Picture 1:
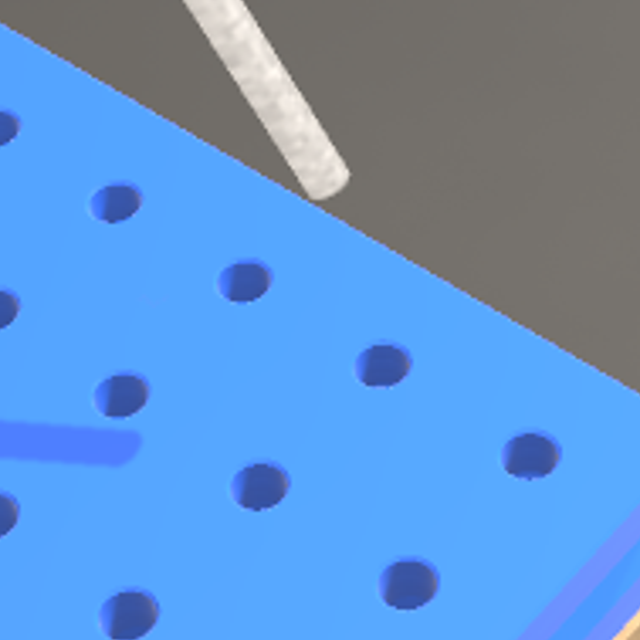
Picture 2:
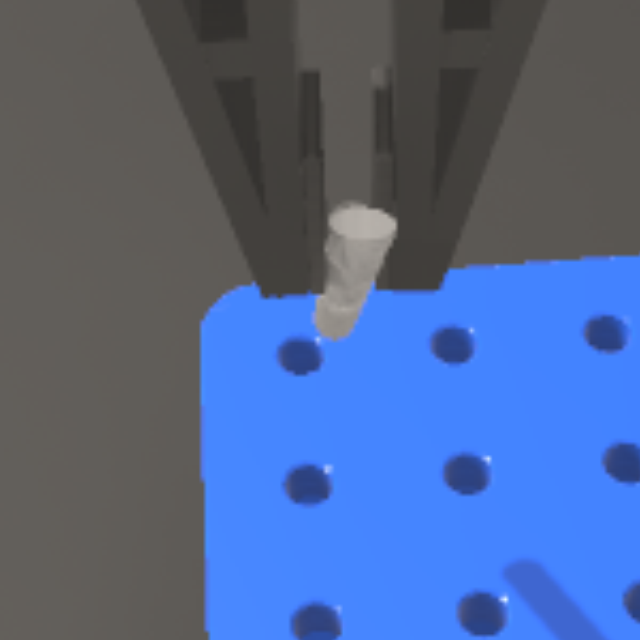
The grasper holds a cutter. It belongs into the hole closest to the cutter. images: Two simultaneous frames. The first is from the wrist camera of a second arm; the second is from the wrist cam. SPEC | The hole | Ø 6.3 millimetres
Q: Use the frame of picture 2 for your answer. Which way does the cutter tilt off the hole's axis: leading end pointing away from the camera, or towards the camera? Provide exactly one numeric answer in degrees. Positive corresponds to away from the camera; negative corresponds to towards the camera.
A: 35

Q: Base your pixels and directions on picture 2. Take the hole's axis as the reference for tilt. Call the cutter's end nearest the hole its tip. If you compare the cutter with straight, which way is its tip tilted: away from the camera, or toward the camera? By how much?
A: Away from the camera, 35 degrees

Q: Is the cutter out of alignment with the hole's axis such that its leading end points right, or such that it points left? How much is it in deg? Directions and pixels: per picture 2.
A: Left, 1°

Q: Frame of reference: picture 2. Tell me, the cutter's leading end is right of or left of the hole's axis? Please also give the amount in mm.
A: Right, 4.1 mm
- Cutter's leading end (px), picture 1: x=332, y=188
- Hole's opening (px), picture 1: x=381, y=363
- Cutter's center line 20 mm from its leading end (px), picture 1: x=224, y=17
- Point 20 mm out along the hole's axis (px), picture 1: x=369, y=243
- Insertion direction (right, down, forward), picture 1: [0.08, 0.55, 0.83]
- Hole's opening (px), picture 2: x=309, y=483
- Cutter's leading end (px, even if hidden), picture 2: x=334, y=318
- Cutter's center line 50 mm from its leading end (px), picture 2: x=354, y=252
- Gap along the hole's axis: 31.6 mm
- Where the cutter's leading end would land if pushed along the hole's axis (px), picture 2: x=341, y=483
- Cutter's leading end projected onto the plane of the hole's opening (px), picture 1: x=355, y=386

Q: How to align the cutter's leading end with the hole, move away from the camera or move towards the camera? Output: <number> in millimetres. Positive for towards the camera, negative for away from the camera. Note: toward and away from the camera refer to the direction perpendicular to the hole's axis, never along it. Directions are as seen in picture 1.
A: -2.7

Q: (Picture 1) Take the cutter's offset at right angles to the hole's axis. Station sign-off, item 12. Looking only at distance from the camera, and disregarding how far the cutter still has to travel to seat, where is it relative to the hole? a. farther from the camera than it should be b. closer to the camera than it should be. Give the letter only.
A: b
